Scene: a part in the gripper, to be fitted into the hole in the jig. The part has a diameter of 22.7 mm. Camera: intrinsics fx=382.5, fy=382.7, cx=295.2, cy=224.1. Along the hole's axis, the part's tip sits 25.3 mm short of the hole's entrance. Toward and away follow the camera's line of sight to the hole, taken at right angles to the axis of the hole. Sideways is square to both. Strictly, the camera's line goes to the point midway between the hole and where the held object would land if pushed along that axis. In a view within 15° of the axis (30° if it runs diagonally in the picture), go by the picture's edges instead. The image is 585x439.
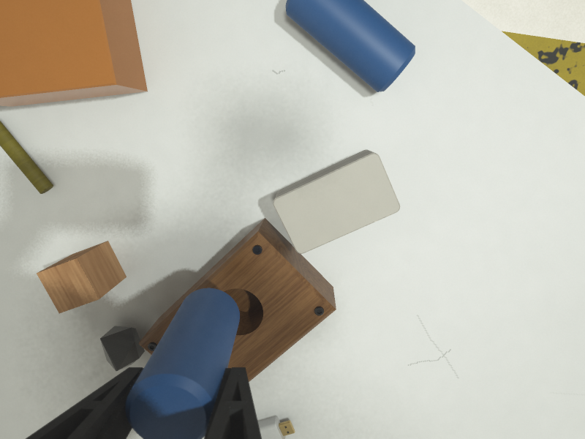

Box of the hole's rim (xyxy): [212, 288, 263, 335]
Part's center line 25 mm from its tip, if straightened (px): x=191, y=349
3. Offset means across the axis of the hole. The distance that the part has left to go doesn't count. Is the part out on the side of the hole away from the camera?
No
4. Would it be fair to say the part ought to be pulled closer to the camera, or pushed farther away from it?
pushed
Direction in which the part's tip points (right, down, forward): [-0.01, -0.27, 0.96]
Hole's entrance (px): x=237, y=312
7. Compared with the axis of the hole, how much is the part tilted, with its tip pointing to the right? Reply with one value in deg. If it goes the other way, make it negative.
-3
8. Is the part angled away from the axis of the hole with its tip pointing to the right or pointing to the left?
Left
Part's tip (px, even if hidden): x=210, y=313
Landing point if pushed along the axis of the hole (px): x=225, y=286
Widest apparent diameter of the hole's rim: 51 px
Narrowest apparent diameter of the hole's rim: 46 px
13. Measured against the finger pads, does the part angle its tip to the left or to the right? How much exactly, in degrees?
1° left
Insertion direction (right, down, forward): [0.04, -0.25, 0.97]
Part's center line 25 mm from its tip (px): x=195, y=351
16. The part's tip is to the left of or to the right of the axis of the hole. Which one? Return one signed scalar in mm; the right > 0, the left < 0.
-10.0
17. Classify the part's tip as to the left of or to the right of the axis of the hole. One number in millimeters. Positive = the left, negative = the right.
10.0
